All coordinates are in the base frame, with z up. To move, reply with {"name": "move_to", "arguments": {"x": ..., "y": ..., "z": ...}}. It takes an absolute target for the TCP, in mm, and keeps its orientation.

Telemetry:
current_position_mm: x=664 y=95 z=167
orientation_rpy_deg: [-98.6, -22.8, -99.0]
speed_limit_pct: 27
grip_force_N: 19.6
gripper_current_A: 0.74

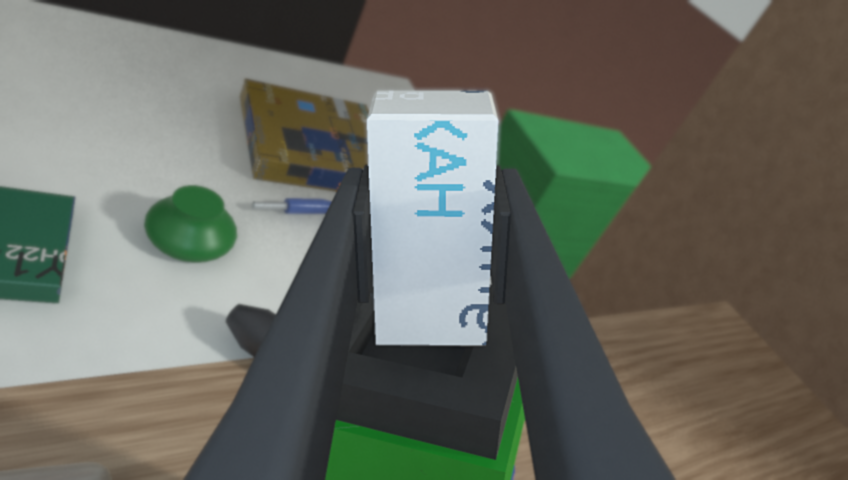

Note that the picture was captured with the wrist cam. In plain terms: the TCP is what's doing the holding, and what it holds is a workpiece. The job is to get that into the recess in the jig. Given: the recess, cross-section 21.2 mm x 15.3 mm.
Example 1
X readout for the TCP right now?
664 mm
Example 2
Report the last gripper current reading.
0.74 A
